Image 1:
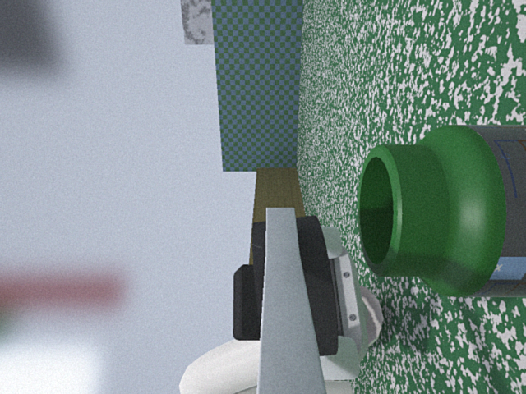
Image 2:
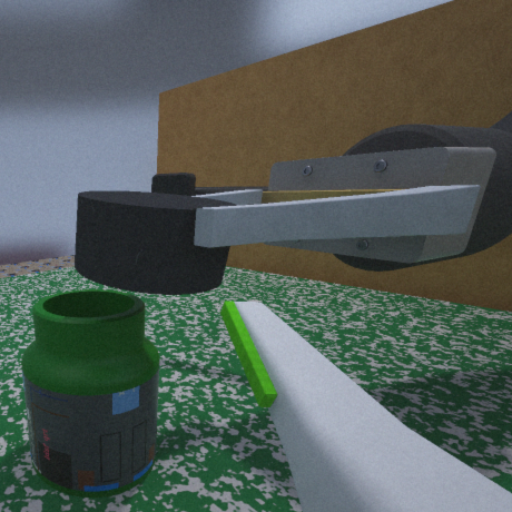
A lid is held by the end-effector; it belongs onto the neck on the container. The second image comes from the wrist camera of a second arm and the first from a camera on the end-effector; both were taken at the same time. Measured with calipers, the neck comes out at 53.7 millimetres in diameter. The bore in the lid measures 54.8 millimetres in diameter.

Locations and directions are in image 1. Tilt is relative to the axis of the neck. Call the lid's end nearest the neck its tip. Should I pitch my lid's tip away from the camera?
Yes.
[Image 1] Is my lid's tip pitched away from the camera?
No.
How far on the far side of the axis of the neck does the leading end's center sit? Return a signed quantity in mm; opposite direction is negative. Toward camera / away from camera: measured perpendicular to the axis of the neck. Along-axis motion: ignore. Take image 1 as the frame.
12
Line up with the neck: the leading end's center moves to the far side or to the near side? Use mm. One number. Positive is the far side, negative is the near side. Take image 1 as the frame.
-12
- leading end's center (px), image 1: (323, 281)
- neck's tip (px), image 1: (373, 210)
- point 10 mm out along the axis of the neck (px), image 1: (349, 210)
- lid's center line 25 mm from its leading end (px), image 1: (267, 288)
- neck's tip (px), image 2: (88, 302)
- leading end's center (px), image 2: (146, 270)
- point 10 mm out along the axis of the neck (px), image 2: (87, 282)
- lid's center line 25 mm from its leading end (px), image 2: (155, 205)
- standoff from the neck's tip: 19 mm
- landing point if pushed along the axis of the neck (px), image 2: (145, 315)
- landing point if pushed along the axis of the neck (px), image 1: (368, 281)
